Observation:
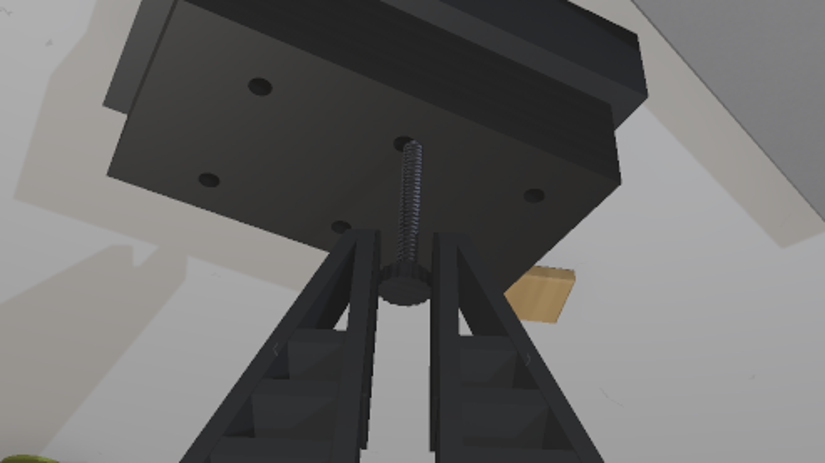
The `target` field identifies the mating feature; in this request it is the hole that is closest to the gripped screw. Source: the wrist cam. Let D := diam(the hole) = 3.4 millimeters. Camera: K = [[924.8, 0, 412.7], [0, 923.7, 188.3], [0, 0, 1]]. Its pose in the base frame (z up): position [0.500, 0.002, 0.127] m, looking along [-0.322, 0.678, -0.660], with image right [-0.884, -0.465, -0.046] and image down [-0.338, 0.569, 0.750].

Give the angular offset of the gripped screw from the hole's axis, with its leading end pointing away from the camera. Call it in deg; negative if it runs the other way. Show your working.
If it were straight, the gripped screw would be seen about 46° from end-on
It's seen about 49° from end-on
Its tail end leans 49 - 46 = 3° away from the camera, so its leading end points toward the camera
So: -3
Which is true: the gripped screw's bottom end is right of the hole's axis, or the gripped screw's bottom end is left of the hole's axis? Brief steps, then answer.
Leading end at [413, 146], hole at [404, 144]
Gap along the axis ≈ 0.2 mm
Pushed straight in, it lands at [413, 145]
Its miss has a component of 9.1 px right
Scale that way ≈ 6.86 px/mm
Offset = 9.1 / 6.86 = 1.3 mm
So: Right
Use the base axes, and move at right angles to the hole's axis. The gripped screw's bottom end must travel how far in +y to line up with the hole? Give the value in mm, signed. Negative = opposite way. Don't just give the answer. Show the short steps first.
Move right ≈ -1.3 mm, along [-0.91, -0.42, 0.00]
Move away from the camera ≈ -0.1 mm, along [-0.42, 0.91, 0.00]
y: -1.3 × -0.42 + -0.1 × 0.91 = 0.5 mm
So: 0.5
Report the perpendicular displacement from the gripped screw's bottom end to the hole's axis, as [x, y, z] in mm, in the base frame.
[1.3, 0.4, 0.0]
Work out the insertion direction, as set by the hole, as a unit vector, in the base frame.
[0.00, 0.00, -1.00]
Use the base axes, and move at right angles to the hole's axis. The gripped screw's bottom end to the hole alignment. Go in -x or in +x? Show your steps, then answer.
Move right ≈ -1.3 mm, along [-0.91, -0.42, 0.00]
Move away from the camera ≈ -0.1 mm, along [-0.42, 0.91, 0.00]
x: -1.3 × -0.91 + -0.1 × -0.42 = 1.2 mm
So: +x
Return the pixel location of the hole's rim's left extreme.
[393, 143]
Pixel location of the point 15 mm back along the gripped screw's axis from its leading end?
[408, 229]
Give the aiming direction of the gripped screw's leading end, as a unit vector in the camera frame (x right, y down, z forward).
[0.05, -0.78, 0.63]
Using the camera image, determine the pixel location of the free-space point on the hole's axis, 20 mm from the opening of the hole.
[396, 253]
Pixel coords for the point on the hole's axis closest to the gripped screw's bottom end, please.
[404, 145]
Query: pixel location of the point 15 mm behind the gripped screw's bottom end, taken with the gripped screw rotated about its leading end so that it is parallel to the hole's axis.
[408, 226]
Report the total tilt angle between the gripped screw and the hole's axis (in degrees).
3 deg
